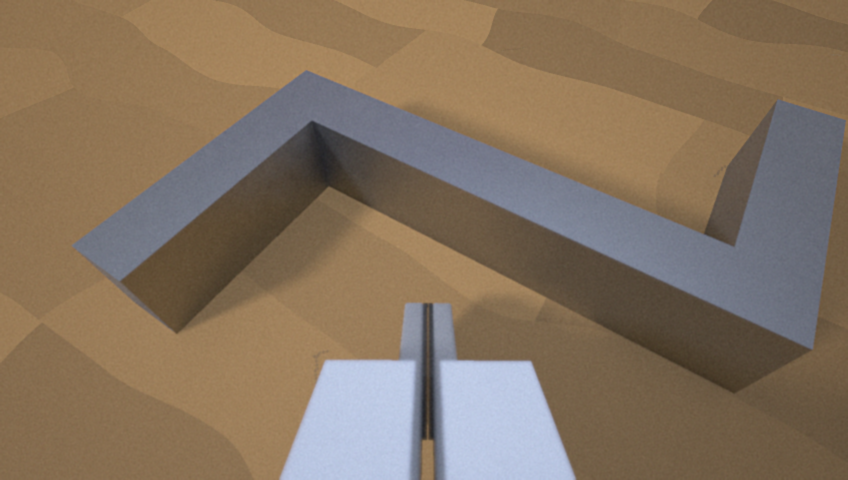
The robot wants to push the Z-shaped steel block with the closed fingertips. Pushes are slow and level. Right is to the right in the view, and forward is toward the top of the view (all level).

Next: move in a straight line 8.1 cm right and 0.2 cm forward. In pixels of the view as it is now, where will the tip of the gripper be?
(784, 320)

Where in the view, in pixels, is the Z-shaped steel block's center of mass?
(492, 210)

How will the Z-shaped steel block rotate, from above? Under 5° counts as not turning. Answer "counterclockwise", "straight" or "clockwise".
counterclockwise

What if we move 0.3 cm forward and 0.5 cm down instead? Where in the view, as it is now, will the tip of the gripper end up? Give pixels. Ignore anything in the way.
(428, 326)

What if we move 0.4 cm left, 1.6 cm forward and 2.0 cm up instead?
(407, 217)

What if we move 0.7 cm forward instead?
(427, 302)

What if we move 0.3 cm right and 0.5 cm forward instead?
(443, 308)

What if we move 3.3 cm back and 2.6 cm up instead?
(429, 476)
